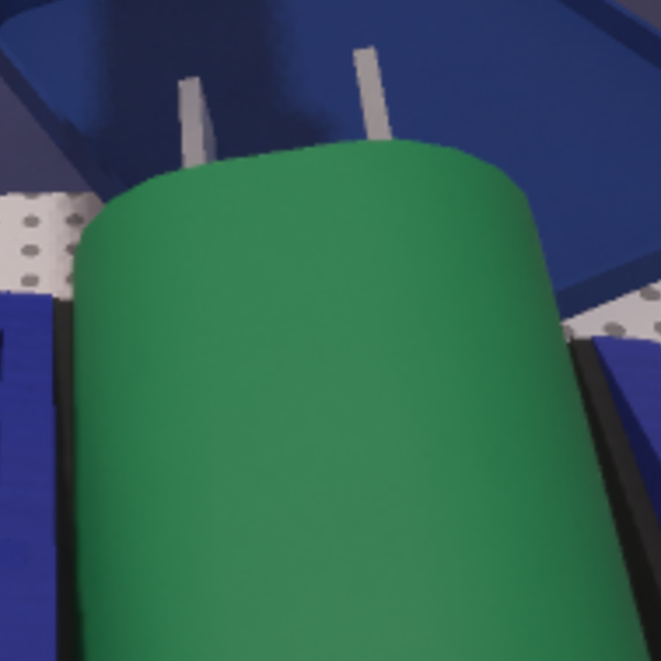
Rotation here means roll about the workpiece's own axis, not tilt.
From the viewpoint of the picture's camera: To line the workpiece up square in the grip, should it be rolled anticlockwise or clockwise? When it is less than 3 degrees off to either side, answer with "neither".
Clockwise
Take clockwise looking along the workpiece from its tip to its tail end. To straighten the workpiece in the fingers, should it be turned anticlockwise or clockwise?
Anticlockwise
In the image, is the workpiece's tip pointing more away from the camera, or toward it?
Away
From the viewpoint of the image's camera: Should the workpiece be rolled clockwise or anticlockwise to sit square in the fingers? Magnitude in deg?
Clockwise, 19 degrees
